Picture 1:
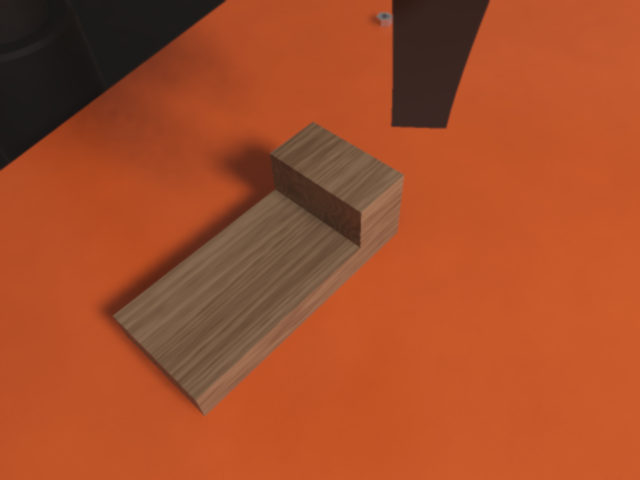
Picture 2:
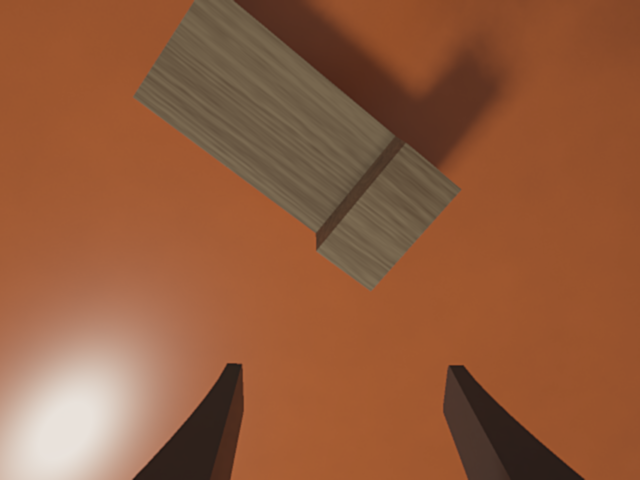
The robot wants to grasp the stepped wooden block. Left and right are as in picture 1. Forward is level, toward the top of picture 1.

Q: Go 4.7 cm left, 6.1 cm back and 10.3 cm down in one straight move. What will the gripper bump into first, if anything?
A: The stepped wooden block
